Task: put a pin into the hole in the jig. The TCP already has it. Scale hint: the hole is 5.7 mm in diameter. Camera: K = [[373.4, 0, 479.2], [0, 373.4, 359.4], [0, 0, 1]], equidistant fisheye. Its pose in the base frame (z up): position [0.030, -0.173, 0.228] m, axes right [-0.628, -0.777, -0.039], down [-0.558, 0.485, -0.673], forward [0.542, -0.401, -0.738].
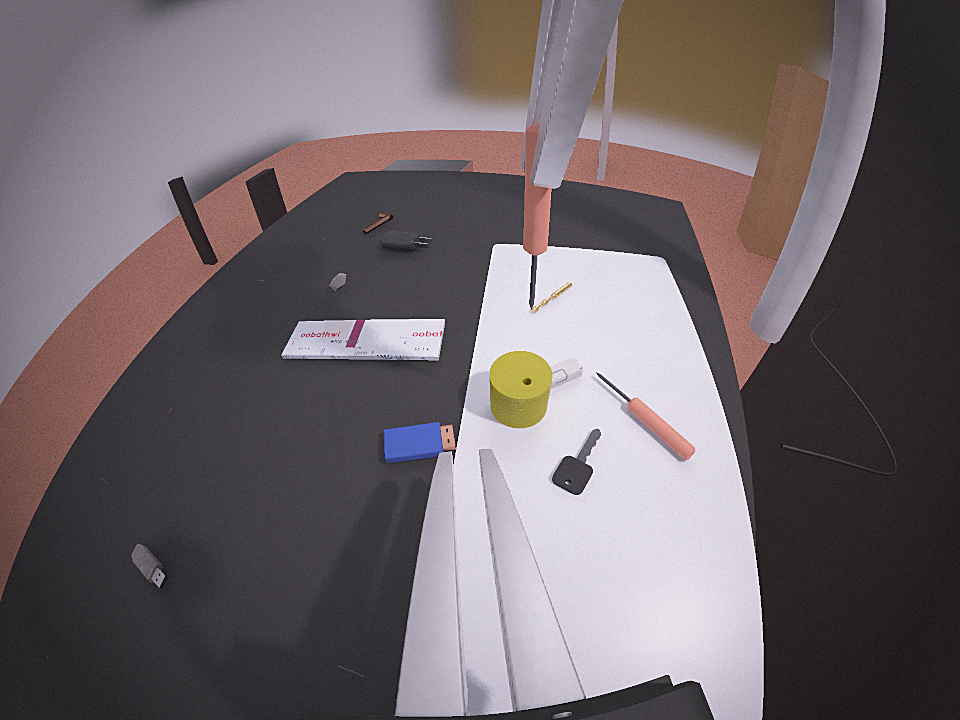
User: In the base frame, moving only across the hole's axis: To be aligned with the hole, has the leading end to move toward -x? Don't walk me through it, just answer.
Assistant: Yes

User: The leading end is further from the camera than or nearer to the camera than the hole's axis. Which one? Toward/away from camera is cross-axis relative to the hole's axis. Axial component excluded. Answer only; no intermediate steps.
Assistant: Further

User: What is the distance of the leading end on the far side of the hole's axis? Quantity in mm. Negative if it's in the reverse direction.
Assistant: 2.9

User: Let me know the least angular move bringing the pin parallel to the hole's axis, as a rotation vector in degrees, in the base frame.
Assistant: [0, 0, 0]

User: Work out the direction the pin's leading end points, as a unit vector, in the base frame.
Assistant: [0.00, 0.00, -1.00]

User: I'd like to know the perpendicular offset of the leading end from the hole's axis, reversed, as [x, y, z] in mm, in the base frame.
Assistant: [-2.7, 1.5, 0.0]
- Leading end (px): (531, 309)
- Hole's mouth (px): (527, 381)
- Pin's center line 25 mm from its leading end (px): (533, 272)
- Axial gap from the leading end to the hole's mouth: 58.9 mm
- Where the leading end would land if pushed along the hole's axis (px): (525, 377)
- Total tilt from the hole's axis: 0 degrees
